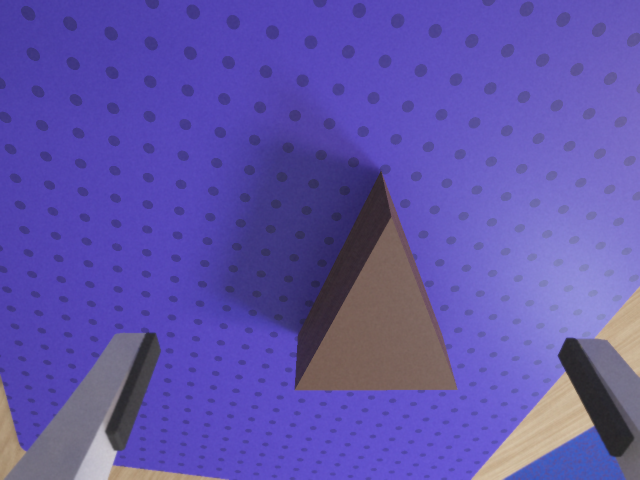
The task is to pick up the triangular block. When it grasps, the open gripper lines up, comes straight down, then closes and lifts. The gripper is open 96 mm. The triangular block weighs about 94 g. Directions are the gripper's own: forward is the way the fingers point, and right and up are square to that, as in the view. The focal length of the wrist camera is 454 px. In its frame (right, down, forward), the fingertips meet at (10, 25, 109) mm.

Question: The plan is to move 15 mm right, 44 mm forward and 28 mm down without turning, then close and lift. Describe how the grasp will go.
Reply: The fingers miss it, and close on air.

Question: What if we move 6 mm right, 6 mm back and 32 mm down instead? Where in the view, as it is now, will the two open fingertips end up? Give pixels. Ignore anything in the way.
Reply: (197, 440) and (554, 445)
